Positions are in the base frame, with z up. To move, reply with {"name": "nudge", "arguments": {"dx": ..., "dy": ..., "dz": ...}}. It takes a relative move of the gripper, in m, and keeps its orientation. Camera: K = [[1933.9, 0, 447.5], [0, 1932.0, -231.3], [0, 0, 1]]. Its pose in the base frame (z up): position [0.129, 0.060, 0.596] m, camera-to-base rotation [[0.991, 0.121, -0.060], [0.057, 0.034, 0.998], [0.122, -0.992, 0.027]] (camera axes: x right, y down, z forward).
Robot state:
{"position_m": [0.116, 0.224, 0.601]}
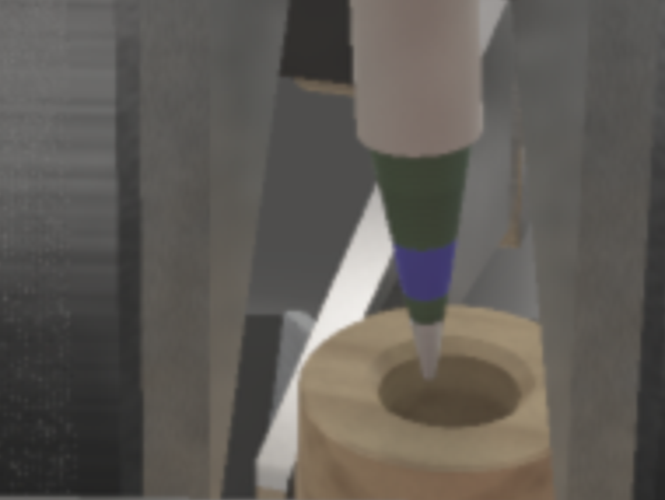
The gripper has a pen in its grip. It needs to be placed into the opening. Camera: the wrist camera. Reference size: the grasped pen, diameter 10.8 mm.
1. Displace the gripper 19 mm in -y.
{"name": "nudge", "arguments": {"dx": 0.000, "dy": -0.019, "dz": 0.000}}

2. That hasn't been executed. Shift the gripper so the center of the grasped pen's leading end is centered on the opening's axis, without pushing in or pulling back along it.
{"name": "nudge", "arguments": {"dx": 0.002, "dy": 0.001, "dz": 0.000}}
